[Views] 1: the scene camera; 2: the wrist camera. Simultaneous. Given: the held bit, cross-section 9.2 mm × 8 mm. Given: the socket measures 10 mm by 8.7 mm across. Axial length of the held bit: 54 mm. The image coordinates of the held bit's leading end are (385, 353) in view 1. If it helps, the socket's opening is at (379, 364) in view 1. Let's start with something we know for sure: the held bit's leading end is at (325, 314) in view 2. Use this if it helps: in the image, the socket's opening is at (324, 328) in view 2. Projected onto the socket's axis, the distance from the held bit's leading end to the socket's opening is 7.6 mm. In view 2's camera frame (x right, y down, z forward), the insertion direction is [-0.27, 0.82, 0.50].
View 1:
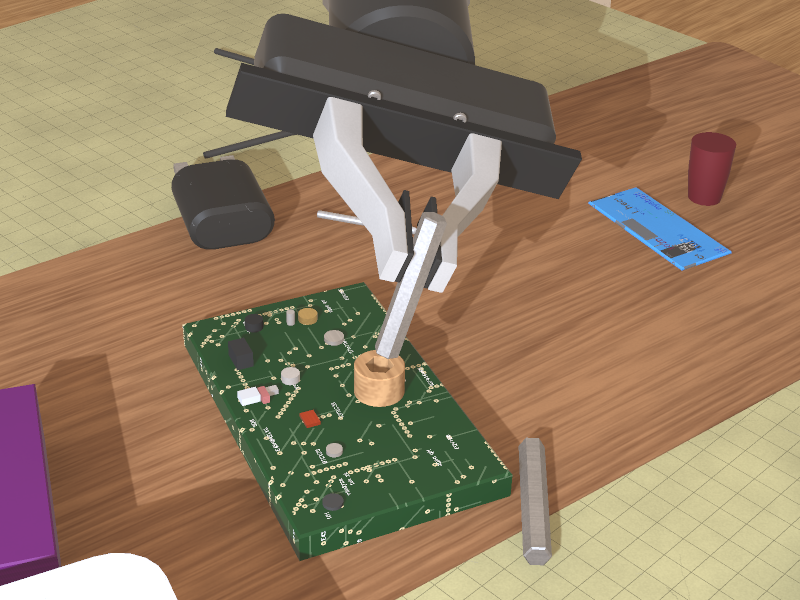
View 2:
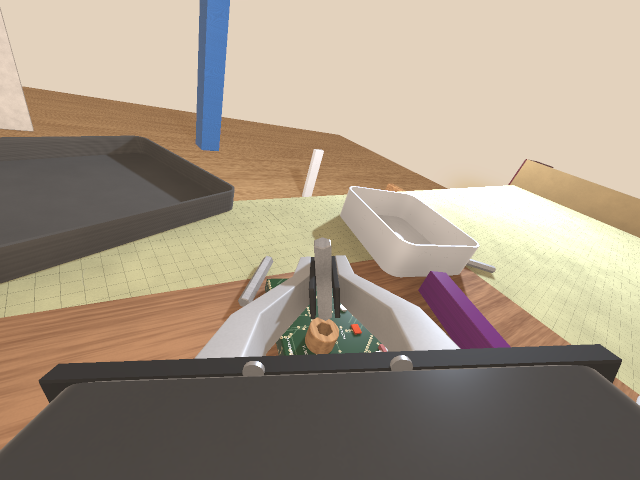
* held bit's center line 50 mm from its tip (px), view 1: (431, 228)
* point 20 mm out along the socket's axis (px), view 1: (380, 318)
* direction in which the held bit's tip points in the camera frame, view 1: [-0.31, 0.85, 0.42]
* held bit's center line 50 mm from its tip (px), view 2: (322, 249)
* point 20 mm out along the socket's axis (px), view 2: (334, 305)
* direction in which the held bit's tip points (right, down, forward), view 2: [0.04, 0.79, 0.61]
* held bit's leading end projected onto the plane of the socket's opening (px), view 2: (321, 323)
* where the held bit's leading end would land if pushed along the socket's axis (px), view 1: (385, 370)

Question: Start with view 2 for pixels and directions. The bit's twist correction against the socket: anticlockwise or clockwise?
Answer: The twist correction is anticlockwise.

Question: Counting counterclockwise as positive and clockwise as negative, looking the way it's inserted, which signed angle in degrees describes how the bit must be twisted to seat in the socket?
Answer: 17°

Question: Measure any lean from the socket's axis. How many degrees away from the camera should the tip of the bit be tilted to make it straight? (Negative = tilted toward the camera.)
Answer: -12°

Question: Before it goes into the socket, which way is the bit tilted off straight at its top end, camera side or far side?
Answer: Camera side

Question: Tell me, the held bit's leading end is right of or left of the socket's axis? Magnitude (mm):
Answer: left, 3 mm

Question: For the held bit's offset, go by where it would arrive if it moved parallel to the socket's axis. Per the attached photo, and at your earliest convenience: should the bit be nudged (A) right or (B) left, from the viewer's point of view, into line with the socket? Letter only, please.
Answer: A

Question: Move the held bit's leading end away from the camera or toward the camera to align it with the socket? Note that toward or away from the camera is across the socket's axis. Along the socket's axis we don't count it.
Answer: toward

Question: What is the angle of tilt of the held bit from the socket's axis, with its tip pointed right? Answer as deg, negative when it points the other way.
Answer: 15

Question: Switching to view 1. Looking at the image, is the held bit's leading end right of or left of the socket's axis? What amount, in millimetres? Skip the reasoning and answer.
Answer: right, 2 mm
